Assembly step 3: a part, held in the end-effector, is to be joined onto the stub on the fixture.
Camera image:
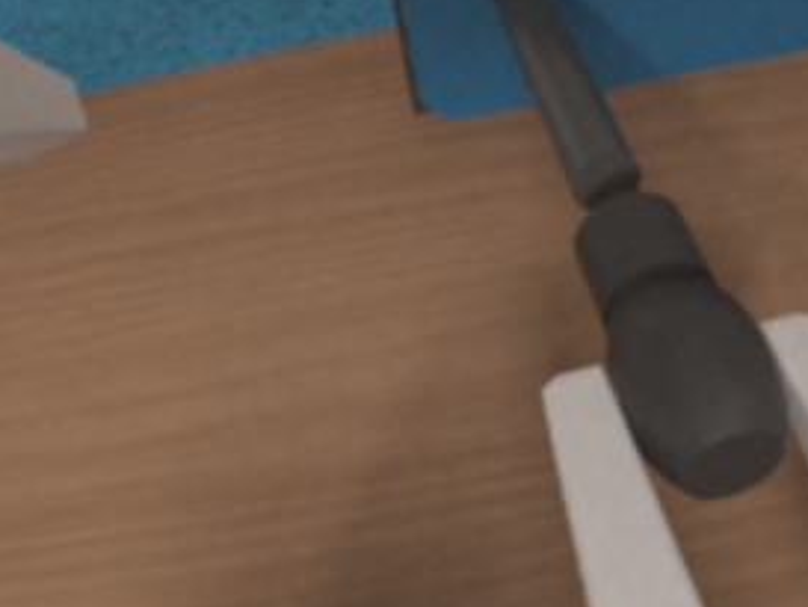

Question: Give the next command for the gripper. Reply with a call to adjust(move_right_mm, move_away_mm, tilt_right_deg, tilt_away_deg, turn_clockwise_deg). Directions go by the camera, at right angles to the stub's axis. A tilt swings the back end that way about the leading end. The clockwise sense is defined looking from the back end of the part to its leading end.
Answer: adjust(0.3, 0.1, 0, 0, 0)
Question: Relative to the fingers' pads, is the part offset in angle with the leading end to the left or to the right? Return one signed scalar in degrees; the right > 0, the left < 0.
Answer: 0
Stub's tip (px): (606, 182)
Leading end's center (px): (627, 234)
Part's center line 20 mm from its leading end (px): (684, 359)
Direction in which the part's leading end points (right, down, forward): [-0.30, -0.65, 0.70]
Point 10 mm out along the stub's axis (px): (630, 235)
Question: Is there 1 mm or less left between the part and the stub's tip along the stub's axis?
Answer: No
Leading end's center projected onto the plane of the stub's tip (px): (604, 182)
